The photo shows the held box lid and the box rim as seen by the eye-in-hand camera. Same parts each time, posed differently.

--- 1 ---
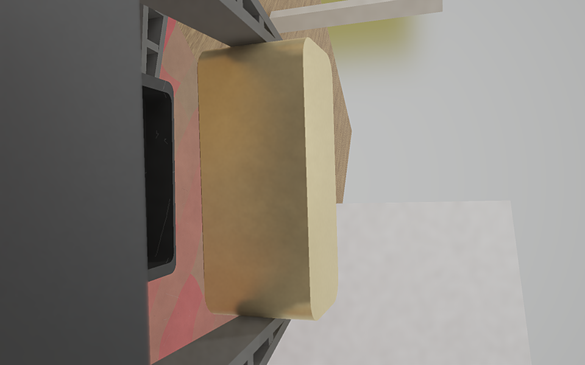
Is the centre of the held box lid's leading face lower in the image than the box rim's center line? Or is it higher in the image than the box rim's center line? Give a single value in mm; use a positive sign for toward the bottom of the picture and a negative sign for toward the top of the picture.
1

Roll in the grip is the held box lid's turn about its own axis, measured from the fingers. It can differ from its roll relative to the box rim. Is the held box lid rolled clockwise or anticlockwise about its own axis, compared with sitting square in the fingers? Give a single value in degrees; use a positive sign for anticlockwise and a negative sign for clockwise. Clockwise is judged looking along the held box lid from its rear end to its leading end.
0

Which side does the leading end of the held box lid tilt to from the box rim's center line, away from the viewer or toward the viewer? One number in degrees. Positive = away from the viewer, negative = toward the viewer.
1

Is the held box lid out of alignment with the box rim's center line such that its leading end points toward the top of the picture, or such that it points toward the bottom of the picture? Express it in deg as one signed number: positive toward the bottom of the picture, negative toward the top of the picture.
1

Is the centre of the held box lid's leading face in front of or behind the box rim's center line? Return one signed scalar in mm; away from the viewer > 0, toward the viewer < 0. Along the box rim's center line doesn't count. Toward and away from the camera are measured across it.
-7

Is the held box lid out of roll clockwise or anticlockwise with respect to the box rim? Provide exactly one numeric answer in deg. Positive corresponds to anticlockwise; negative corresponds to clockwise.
0

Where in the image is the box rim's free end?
[155, 178]

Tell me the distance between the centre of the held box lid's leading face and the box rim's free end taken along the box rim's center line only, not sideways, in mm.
25 mm

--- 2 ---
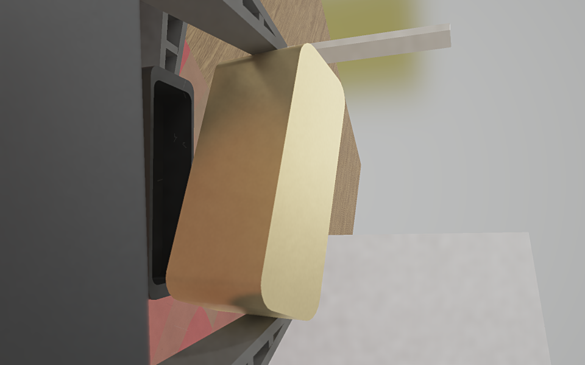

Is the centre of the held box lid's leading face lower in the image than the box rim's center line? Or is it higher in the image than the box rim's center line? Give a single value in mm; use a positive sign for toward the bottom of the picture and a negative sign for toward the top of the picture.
0

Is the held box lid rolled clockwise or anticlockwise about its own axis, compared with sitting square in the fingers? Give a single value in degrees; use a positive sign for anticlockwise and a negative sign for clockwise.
-23

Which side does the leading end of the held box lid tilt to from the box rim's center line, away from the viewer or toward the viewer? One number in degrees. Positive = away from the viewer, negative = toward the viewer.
12

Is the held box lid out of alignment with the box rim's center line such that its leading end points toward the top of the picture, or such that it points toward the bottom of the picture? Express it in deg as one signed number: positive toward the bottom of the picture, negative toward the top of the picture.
1

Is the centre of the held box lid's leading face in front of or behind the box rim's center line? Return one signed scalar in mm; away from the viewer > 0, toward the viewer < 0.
4

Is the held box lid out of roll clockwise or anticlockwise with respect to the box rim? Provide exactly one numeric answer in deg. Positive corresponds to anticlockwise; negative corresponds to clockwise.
-19

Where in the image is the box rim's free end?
[173, 182]

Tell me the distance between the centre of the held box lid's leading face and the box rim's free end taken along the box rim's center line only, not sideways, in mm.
12 mm

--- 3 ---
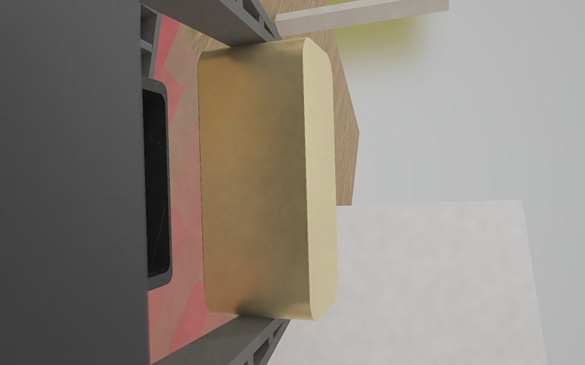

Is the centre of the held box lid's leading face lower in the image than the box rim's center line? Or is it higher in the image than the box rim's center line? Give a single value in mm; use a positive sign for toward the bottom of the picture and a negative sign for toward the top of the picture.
0

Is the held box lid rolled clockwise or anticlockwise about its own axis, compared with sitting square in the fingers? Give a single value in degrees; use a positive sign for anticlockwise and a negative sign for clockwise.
0

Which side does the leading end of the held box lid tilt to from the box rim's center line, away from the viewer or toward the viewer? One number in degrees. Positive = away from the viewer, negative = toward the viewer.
0

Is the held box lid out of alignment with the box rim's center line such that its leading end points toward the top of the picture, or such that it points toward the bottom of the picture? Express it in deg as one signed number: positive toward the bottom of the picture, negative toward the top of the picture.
0

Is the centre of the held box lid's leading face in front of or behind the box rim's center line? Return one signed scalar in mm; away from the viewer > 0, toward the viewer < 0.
0

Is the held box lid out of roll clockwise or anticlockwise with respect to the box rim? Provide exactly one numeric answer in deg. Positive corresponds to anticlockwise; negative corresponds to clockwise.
0

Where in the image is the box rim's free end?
[148, 183]

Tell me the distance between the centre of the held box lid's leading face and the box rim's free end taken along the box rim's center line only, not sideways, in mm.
22 mm

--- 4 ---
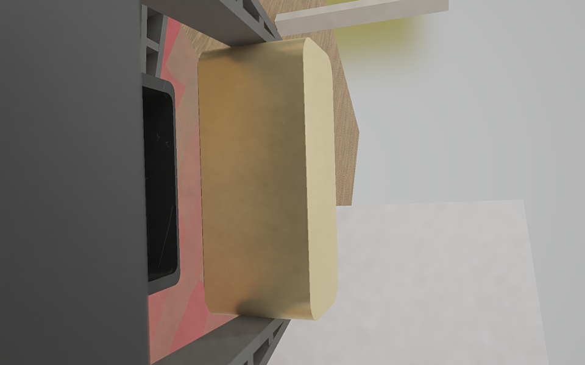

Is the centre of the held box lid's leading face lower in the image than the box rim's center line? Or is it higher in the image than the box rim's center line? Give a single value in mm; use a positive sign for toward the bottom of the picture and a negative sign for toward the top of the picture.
0

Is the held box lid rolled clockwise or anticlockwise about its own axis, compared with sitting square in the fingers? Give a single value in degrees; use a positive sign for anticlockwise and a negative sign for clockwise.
0

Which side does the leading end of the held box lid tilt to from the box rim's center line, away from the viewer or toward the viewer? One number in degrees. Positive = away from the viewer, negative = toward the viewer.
0

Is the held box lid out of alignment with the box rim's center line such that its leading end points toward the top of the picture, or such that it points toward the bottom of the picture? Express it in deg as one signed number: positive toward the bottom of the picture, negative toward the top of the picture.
0

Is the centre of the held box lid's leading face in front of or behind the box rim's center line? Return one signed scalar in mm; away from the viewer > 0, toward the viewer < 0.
0

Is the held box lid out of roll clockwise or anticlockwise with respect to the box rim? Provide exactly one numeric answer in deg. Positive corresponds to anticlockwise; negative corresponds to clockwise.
0

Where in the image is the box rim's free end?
[156, 183]

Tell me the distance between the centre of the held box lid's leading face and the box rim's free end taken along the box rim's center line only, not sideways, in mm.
20 mm
